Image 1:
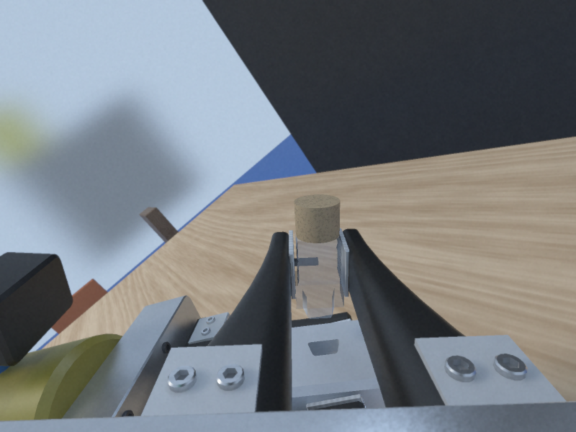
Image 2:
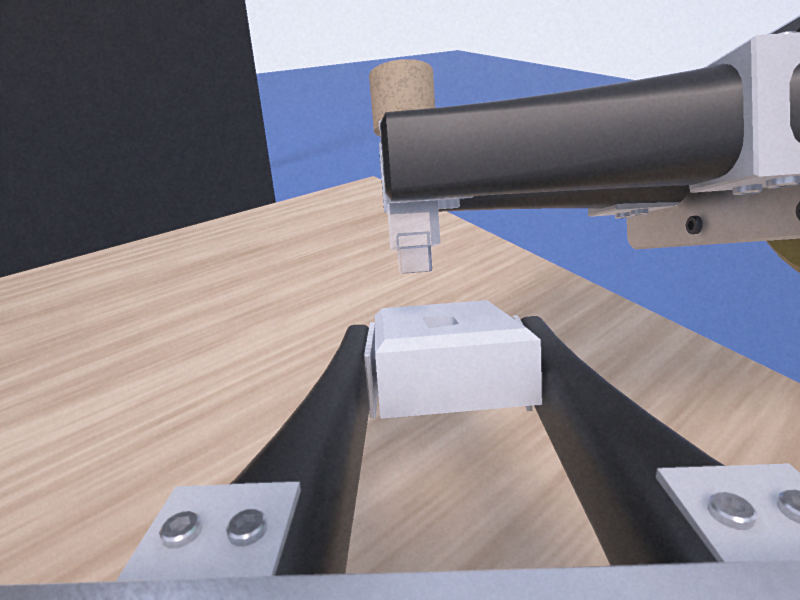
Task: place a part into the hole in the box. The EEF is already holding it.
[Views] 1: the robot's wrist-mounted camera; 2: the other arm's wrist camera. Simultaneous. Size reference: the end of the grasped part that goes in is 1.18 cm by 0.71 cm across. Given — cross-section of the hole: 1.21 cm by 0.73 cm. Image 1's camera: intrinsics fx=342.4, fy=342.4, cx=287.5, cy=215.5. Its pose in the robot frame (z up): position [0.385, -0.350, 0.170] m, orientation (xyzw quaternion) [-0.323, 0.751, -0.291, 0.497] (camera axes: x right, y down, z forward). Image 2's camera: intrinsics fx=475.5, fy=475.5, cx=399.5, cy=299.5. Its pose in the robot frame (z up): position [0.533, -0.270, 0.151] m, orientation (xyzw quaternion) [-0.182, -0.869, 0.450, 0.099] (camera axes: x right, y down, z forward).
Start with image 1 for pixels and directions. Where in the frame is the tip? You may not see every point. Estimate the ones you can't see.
(319, 312)
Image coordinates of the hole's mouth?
(324, 347)
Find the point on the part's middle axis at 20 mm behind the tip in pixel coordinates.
(318, 264)
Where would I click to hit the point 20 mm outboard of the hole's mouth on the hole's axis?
(318, 302)
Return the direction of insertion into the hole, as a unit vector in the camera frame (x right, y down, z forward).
[0.14, 0.92, 0.35]
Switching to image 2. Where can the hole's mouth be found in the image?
(440, 321)
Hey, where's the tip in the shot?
(415, 272)
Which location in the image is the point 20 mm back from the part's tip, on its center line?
(408, 182)
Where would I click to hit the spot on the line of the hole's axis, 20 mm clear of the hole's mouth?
(435, 234)
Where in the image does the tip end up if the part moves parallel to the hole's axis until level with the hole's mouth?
(418, 323)
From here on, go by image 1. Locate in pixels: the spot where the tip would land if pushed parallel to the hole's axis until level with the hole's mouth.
(322, 338)
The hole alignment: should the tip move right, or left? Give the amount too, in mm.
0.1 mm right
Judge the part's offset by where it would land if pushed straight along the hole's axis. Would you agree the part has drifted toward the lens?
No
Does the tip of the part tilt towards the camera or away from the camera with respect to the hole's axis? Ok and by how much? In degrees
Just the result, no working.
0°
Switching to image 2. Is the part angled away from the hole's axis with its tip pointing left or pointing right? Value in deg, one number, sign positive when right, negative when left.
+1
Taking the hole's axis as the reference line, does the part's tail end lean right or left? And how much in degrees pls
1° left
